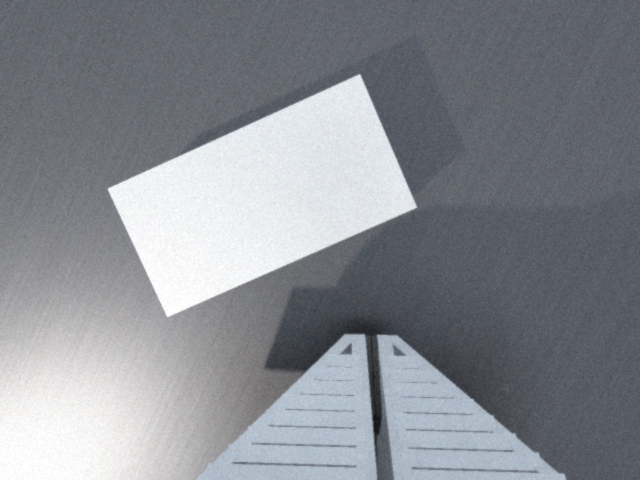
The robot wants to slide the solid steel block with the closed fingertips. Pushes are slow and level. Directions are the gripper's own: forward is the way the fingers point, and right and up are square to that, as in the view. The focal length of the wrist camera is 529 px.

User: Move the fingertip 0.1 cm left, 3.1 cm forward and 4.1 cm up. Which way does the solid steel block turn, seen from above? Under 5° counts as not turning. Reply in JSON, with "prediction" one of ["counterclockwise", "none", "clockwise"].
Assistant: {"prediction": "counterclockwise"}

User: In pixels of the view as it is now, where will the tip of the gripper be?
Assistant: (373, 124)

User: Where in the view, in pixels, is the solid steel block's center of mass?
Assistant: (267, 198)

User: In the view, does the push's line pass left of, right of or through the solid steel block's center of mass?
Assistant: Right of it

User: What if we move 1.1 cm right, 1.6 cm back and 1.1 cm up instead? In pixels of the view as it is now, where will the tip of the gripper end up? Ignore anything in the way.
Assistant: (431, 378)

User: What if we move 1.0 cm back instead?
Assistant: (373, 382)
